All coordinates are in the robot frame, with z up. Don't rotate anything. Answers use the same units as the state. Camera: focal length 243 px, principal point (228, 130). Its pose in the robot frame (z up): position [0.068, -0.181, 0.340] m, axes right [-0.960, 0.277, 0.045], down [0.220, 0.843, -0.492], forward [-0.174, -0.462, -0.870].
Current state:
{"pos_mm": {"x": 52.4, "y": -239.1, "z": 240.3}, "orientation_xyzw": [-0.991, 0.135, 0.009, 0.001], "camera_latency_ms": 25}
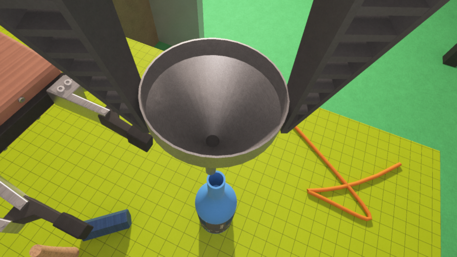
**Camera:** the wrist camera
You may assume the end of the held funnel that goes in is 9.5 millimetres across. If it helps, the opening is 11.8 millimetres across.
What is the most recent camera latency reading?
25 ms

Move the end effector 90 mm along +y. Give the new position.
{"x": 52.4, "y": -149.1, "z": 240.3}
